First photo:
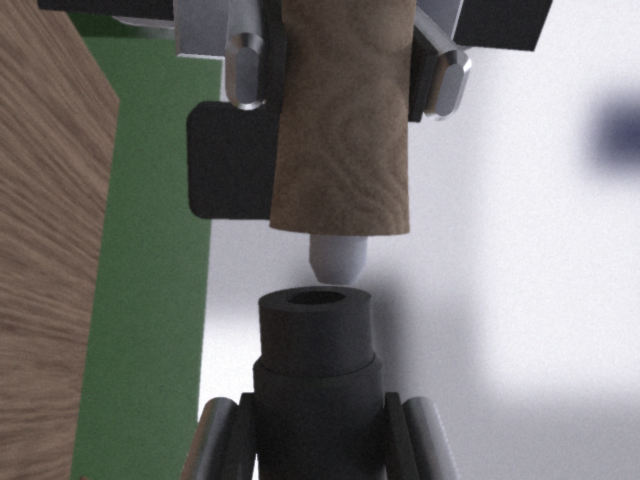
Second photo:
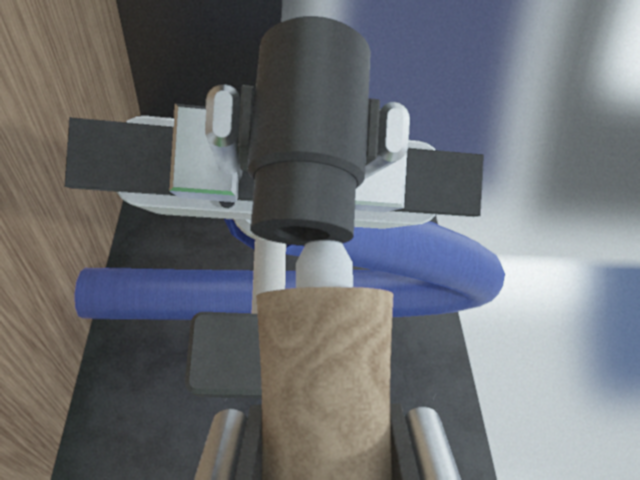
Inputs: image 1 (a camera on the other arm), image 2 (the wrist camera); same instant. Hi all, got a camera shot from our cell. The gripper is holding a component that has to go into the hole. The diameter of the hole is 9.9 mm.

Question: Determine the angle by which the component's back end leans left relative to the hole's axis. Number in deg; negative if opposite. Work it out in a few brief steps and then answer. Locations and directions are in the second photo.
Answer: Leading end at (323, 245)
30 mm back along its center line: (326, 431)
If it were straight, that would be at (312, 431)
The difference has a component of 14.1 px right
At about 6.37 px/mm, that's 14.1 / 6.37 = 2.2 mm
Its back end leans asin(2.2 / 30) = 4° that way, so its leading end points left
Answer: -4

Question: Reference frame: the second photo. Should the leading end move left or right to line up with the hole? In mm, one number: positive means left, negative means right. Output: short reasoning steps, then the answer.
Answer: Leading end at (323, 245), hole at (301, 234)
Gap along the axis ≈ 2.1 mm
Pushed straight in, it lands at (324, 233)
Its miss has a component of 22.5 px right
Scale that way ≈ 5.76 px/mm
Offset = 22.5 / 5.76 = 3.9 mm
Answer: 3.9

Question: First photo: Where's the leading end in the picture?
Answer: (336, 281)

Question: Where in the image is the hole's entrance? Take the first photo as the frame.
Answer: (314, 297)

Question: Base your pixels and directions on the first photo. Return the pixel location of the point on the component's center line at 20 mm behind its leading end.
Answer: (341, 158)

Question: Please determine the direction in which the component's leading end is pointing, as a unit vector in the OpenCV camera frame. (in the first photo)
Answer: [-0.04, 0.99, 0.12]

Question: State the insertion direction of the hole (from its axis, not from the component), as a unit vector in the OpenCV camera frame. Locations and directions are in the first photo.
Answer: [0.04, 0.99, 0.11]

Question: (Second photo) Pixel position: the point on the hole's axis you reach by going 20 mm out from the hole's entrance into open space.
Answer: (293, 350)

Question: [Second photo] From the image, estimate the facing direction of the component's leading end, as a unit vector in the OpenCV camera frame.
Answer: [-0.01, -0.97, 0.23]

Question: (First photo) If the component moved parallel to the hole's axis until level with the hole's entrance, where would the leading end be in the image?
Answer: (337, 293)
